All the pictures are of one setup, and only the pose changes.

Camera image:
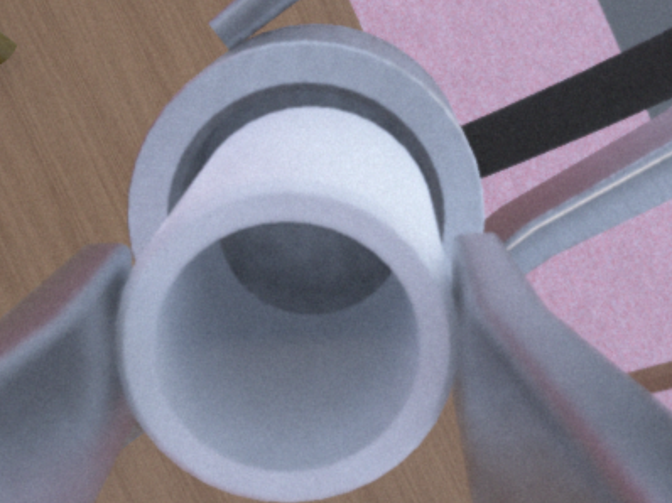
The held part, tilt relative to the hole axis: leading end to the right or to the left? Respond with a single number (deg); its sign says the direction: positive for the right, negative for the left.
0
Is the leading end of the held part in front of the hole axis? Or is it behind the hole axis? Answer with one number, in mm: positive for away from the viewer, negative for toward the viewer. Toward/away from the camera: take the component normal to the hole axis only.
0

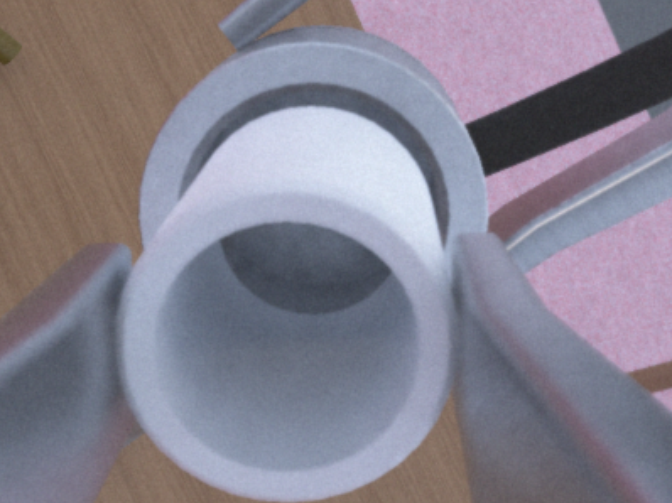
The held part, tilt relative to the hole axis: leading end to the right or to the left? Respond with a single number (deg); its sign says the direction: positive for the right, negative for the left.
0
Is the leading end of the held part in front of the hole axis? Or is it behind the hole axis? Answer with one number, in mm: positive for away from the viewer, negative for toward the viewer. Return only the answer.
0

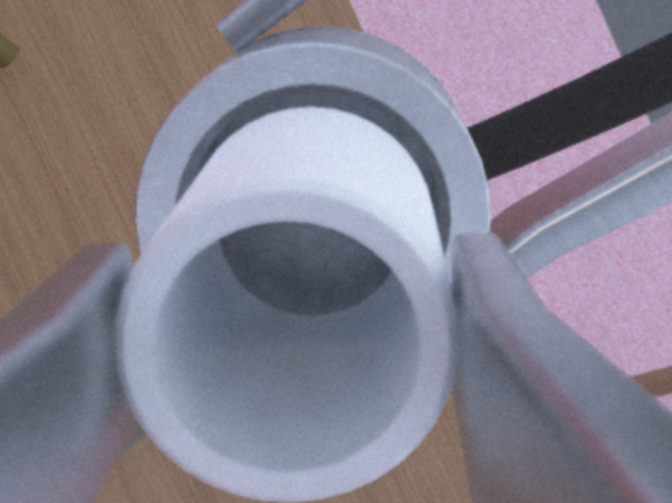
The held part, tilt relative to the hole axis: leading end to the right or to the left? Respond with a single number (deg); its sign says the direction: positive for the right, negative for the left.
0
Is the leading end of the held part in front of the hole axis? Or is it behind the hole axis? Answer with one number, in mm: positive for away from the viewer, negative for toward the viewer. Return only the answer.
0

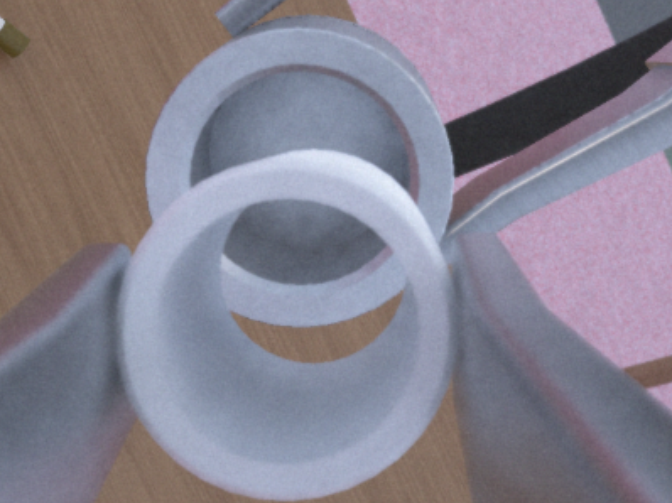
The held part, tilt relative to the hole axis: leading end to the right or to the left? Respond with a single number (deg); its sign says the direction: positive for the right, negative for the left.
3
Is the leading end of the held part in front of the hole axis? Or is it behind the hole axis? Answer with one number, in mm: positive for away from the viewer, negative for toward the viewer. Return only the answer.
6

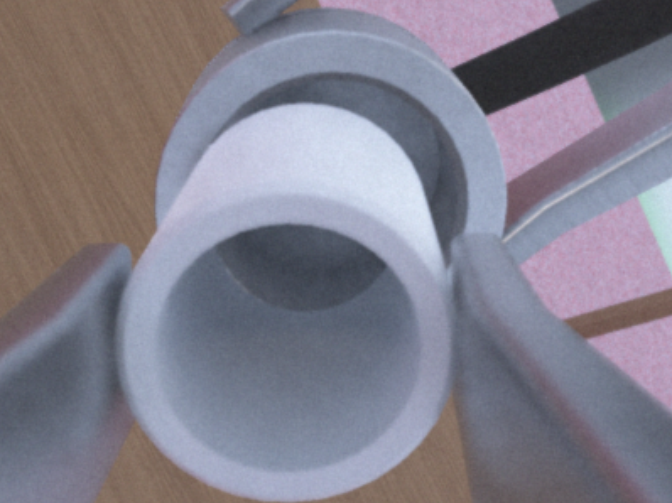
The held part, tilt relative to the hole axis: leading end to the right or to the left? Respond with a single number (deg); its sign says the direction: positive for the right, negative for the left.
2
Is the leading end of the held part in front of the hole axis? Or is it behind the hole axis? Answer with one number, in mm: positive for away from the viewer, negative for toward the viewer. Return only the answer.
1

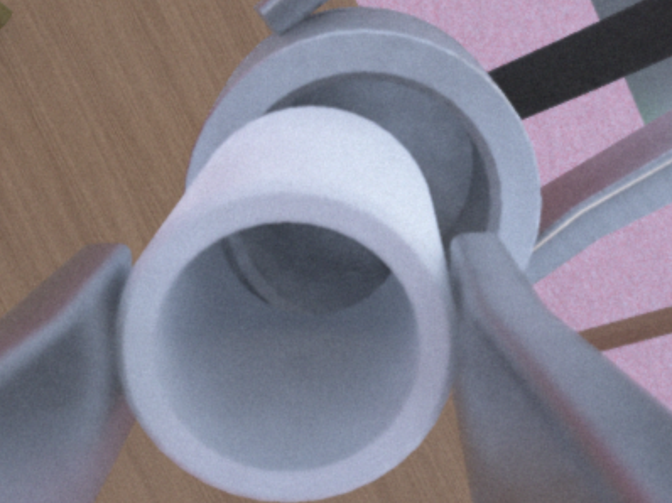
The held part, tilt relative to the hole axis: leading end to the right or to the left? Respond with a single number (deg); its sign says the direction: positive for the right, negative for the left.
2
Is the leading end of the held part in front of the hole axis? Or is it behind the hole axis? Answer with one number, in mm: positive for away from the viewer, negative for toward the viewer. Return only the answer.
3

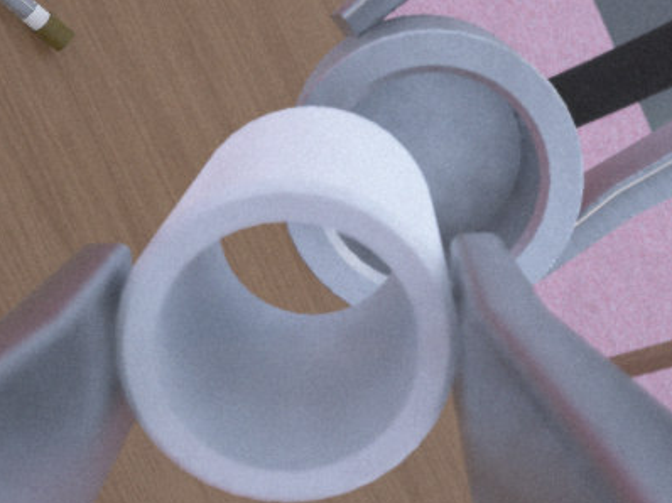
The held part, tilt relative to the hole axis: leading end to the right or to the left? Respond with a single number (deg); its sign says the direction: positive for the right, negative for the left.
1
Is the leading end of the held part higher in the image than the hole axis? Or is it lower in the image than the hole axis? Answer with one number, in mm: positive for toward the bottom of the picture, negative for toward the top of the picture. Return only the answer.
0

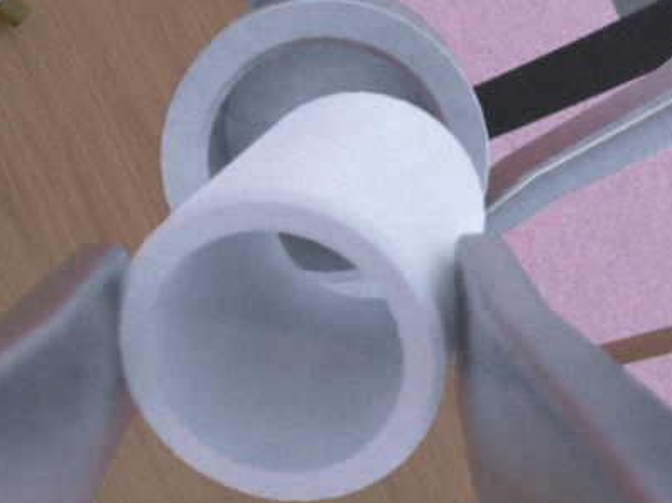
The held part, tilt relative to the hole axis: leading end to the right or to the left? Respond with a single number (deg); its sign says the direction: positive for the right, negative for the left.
11
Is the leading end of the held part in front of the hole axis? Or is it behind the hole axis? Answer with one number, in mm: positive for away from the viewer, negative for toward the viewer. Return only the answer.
3
